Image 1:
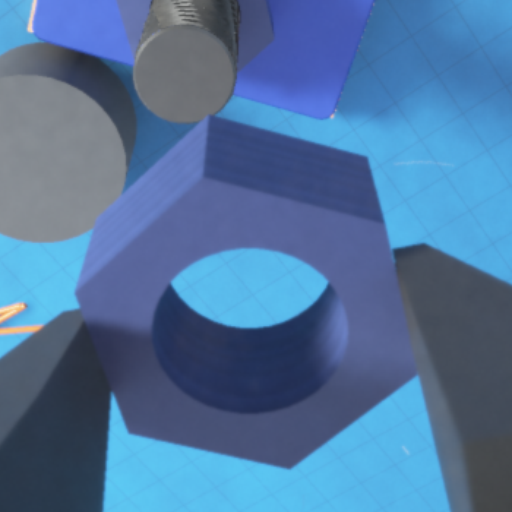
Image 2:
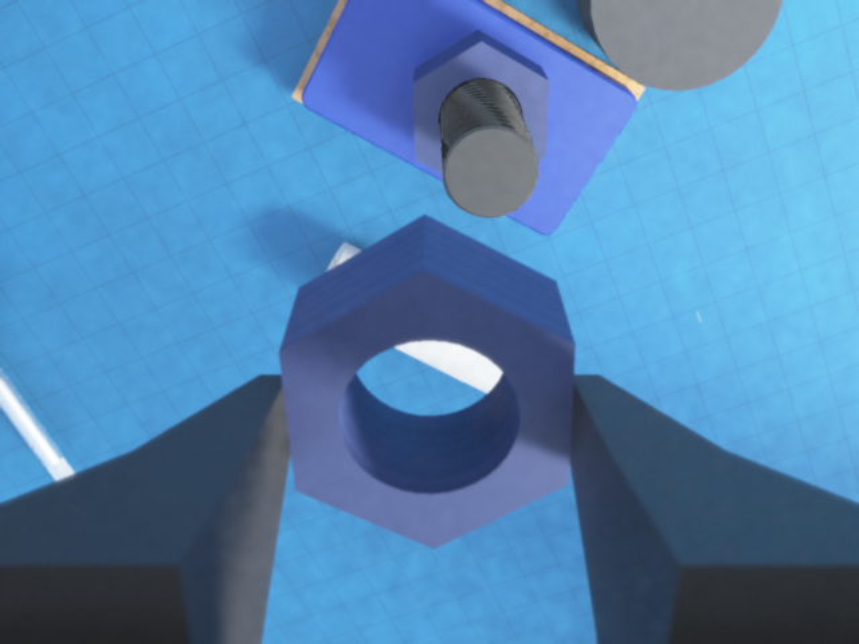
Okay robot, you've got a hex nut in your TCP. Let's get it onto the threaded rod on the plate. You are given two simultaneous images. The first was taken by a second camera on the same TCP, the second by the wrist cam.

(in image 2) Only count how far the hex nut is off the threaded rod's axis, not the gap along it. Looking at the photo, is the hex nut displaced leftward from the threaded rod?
Yes
